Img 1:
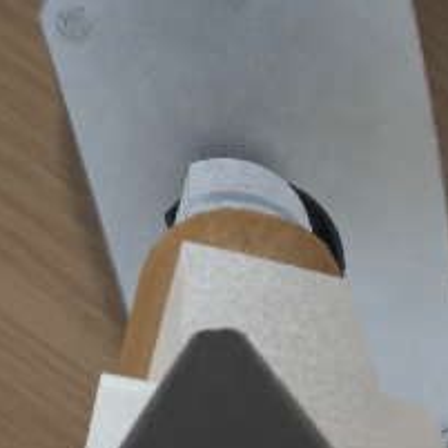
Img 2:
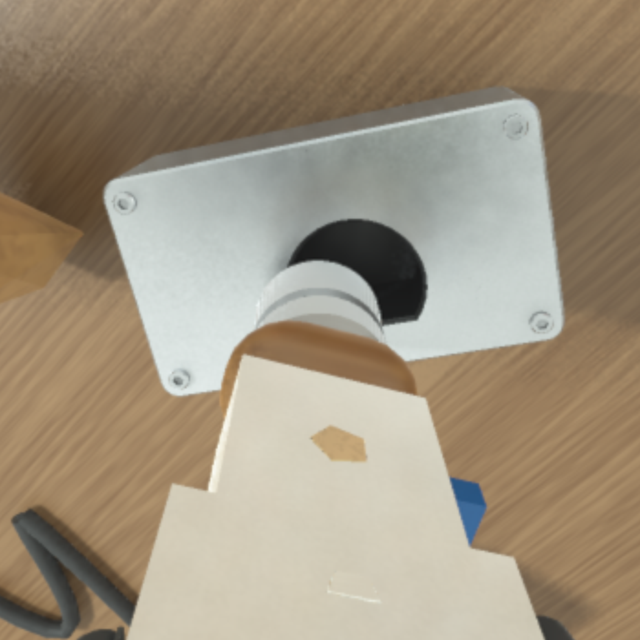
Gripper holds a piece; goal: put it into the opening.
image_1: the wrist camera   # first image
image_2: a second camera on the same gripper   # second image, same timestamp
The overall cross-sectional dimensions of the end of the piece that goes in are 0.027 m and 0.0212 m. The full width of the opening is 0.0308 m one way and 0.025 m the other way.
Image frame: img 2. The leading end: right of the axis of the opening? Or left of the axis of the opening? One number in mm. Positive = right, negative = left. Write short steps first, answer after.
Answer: Leading end at [317, 316], opening at [355, 287]
Gap along the axis ≈ 8.1 mm
Pushed straight in, it lands at [320, 302]
Its miss has a component of 31.2 px left
Scale that way ≈ 4.34 px/mm
Offset = 31.2 / 4.34 = 7.2 mm
Final answer: -7.2
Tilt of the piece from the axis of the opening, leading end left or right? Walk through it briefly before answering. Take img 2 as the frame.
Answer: Leading end at [317, 316]
50 mm back along its center line: [320, 449]
If it were straight, that would be at [285, 445]
The difference has a component of 35.0 px right
At about 6.48 px/mm, that's 35.0 / 6.48 = 5.4 mm
Its rear end leans asin(5.4 / 50) = 6° that way, so its leading end points left
Final answer: left
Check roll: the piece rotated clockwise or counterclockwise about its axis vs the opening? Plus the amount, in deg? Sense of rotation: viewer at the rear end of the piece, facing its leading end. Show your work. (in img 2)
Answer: Across its leading end, its midline runs from [261, 302] to [372, 330]
Matched to the opening, that would run from [261, 327] to [374, 304]
So it's rolled about 28° clockwise
Final answer: 28 degrees clockwise
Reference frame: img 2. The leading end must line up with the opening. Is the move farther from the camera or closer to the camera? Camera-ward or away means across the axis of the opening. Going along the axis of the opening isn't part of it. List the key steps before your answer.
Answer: Img 2: leading end at [317, 316], opening at [355, 287]
Img 1: leading end at [222, 237], opening at [245, 270]
Let g be the gap along the axis, d the offset away from img 2's camera, and s the offset to the right in img 2
s ≈ -7.2 mm
In img 2 it looks 7.4 mm out along the axis: 0.36 g + 0.93 d + 0.06 s = 7.4
In img 1 it looks -5.7 mm out along the axis: 0.3 g - 0.31 d + 0.9 s = -5.7
Solving: g = 8.1 mm, d = 5.3 mm
Final answer: closer
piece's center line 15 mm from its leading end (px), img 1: [224, 276]
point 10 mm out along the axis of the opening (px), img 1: [249, 289]
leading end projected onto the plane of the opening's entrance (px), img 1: [220, 224]
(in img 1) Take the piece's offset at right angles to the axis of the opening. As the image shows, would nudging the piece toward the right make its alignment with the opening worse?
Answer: No
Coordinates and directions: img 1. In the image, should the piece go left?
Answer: No
